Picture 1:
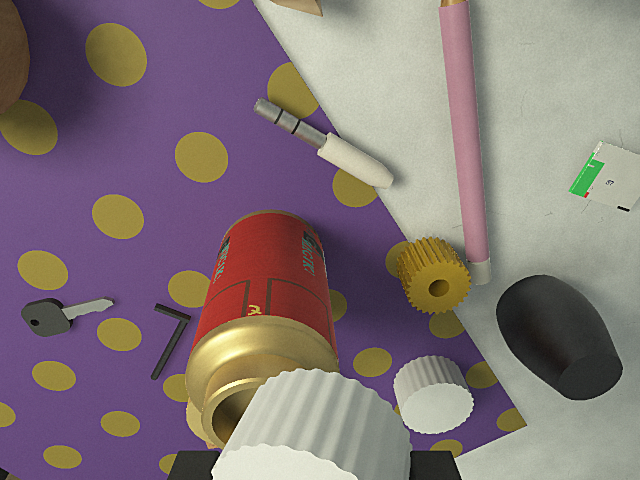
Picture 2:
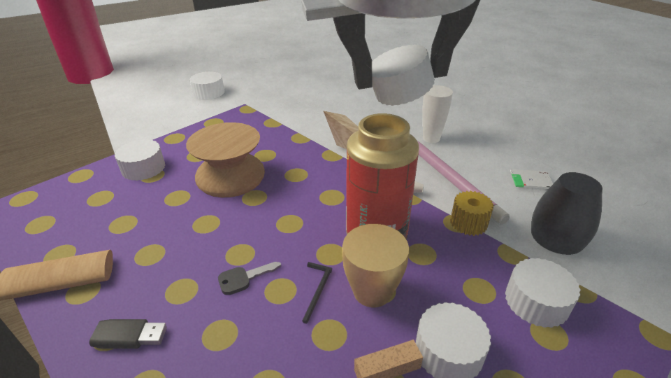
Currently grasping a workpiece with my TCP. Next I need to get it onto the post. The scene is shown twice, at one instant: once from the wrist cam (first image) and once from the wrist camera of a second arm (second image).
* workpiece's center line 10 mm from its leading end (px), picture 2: [400, 74]
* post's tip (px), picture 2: [384, 124]
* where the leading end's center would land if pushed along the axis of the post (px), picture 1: [323, 380]
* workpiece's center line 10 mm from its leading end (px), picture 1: [314, 472]

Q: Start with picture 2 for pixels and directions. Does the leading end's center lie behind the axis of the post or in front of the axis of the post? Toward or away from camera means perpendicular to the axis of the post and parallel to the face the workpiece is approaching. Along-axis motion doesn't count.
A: behind

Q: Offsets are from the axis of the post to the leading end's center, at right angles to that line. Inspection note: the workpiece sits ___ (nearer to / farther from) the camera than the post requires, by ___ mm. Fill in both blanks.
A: Farther from, 20.0 mm
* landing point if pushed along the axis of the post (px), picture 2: [402, 111]
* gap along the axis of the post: 16.4 mm
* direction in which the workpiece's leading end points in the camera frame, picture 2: [0.35, 0.71, 0.60]
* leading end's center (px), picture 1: [327, 434]
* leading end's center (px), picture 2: [404, 88]
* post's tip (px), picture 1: [261, 422]

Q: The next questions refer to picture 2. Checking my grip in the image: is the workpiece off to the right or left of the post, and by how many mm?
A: Right, 11.1 mm

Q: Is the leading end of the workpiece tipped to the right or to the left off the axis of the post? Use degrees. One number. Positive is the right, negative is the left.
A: 20

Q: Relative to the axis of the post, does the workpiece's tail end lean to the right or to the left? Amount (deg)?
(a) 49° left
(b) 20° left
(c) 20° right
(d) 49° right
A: b
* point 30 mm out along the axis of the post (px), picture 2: [387, 79]

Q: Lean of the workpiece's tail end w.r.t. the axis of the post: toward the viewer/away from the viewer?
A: toward

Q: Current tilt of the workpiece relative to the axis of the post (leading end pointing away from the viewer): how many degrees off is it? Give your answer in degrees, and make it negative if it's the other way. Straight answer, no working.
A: 5
